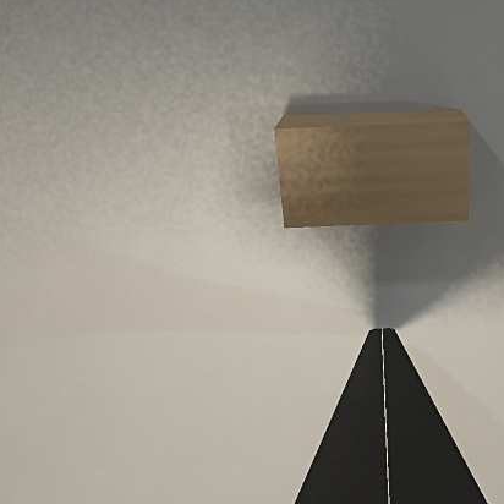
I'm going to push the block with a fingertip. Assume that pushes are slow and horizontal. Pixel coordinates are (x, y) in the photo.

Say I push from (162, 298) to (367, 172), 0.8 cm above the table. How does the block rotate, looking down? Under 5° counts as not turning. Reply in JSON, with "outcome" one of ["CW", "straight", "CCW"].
{"outcome": "straight"}
